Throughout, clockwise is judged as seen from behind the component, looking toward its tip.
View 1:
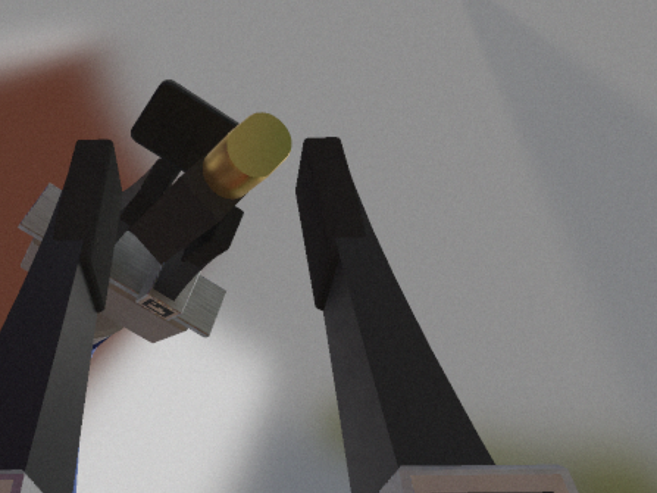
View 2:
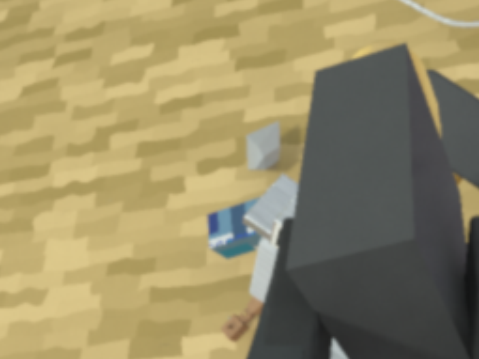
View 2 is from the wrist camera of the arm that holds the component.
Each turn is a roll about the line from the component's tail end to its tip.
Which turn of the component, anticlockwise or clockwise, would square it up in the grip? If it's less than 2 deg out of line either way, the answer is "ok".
Clockwise
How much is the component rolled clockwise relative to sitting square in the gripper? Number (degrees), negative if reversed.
-18.1
